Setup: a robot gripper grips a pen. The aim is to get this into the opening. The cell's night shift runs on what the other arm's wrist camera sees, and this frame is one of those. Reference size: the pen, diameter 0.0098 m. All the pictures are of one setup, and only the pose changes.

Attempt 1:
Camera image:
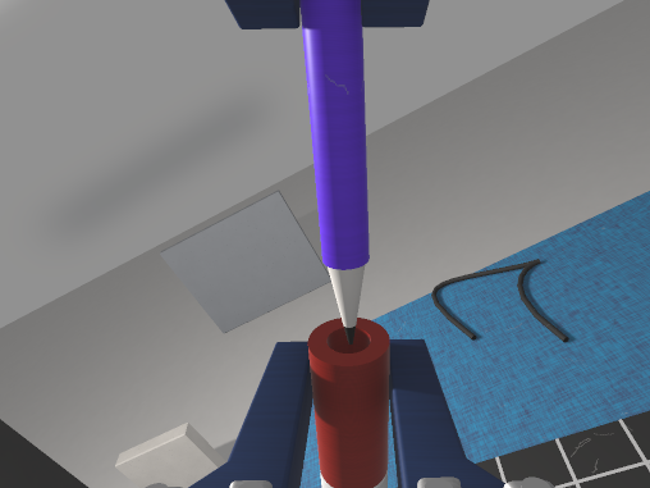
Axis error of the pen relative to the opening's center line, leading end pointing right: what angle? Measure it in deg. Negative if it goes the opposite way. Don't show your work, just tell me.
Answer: 1

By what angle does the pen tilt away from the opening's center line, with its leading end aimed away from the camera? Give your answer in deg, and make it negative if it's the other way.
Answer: 0

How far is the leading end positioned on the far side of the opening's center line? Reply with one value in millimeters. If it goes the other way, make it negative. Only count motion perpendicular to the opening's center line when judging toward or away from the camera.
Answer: -3.1

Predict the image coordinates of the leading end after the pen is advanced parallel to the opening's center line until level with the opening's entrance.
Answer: [351, 347]

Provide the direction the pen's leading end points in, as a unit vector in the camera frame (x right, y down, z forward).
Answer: [0.04, 0.85, 0.53]

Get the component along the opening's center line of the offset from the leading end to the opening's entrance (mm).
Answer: 1.3 mm

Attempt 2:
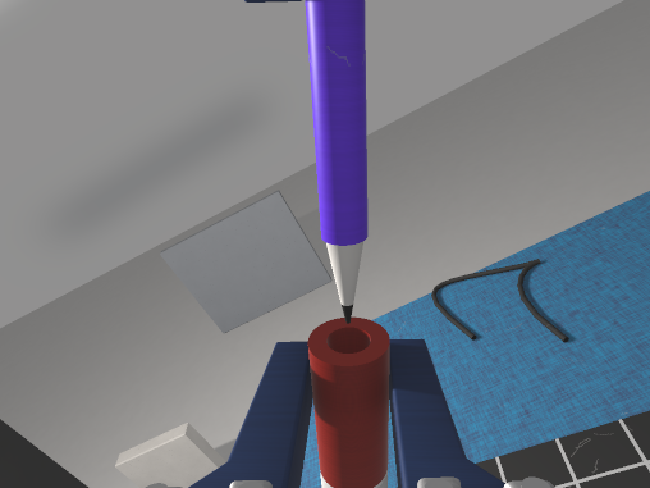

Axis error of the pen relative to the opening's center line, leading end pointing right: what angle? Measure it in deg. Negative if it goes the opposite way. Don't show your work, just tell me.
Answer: 0

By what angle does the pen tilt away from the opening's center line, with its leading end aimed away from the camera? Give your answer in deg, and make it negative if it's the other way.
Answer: 0

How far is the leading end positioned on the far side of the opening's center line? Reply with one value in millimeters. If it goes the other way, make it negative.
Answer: 0.0

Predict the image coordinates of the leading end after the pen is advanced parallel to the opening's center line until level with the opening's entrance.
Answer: [348, 339]

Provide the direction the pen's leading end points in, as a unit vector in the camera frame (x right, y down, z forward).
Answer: [0.02, 0.85, 0.53]

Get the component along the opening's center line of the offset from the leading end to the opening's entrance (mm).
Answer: 5.0 mm

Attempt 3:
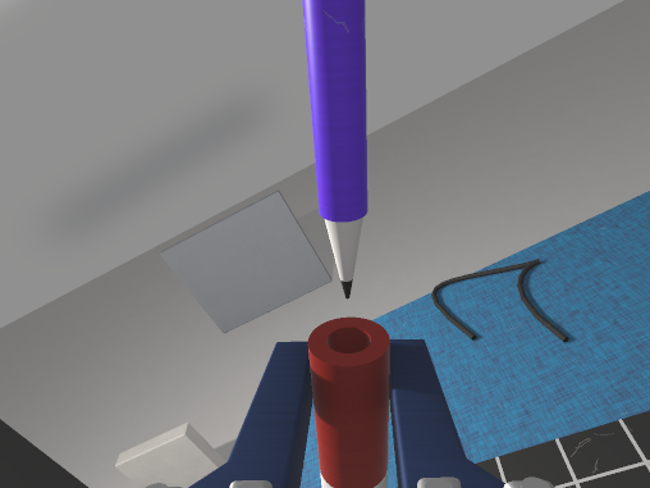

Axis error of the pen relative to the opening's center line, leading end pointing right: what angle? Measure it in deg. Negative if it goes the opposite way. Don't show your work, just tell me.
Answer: 0

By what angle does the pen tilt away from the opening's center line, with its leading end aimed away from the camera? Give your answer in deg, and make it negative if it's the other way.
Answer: 6

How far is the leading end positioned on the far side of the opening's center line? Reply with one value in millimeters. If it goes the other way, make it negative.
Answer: 1.7

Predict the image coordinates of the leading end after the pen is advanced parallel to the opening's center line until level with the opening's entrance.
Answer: [349, 335]

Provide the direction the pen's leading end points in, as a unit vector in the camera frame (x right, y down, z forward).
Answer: [0.03, 0.79, 0.61]

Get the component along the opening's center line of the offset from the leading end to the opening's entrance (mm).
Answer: 10.9 mm
